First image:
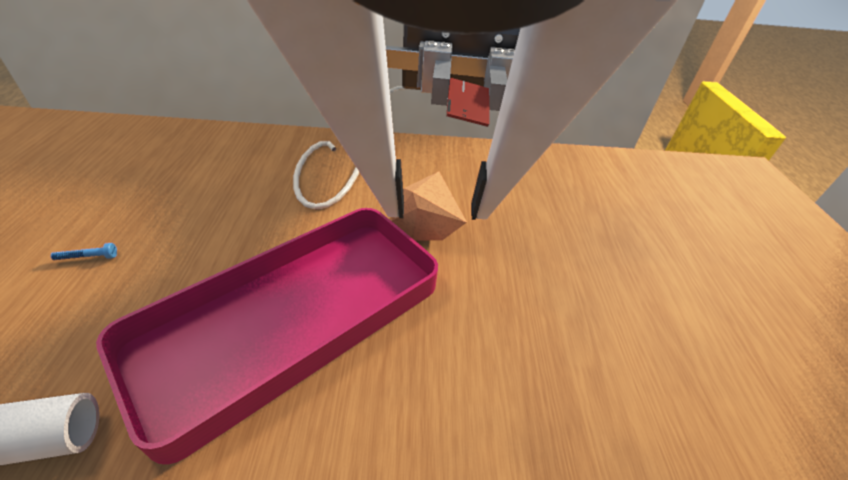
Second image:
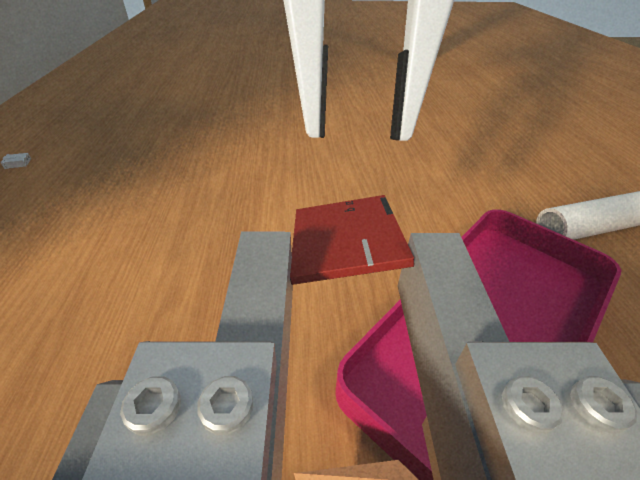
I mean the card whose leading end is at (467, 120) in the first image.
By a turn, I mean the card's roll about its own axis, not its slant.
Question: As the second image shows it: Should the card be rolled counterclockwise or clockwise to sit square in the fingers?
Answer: Clockwise
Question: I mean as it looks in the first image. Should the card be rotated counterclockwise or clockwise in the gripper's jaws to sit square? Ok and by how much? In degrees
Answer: Counterclockwise, 11°
